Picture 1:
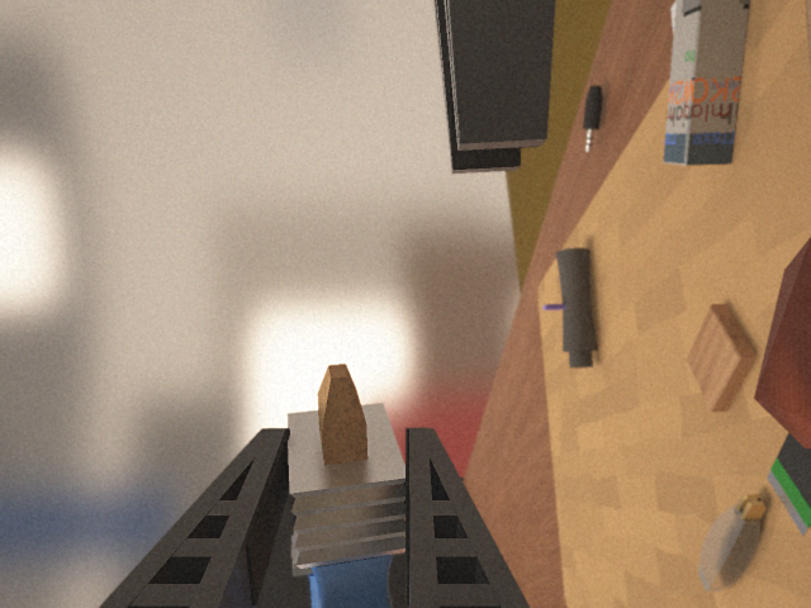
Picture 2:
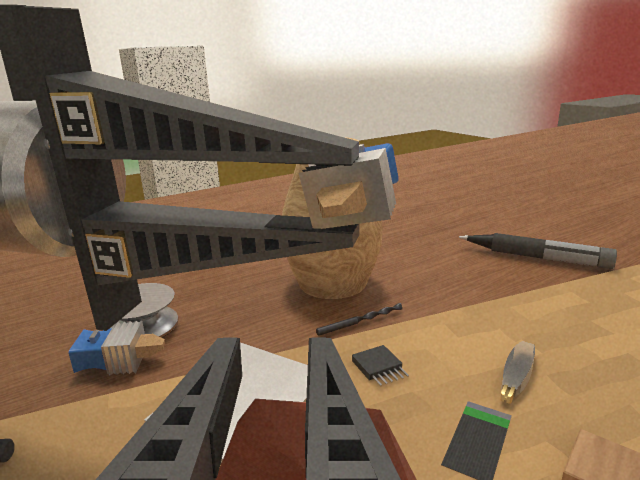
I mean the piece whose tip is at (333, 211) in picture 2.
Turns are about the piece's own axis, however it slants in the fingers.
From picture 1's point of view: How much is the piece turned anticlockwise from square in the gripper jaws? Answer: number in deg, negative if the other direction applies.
12
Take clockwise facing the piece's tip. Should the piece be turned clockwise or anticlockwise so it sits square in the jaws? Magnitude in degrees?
Clockwise, 12°
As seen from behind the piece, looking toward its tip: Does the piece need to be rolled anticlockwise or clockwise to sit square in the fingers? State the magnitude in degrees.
Anticlockwise, 12°
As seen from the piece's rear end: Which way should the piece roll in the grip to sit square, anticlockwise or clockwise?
Anticlockwise
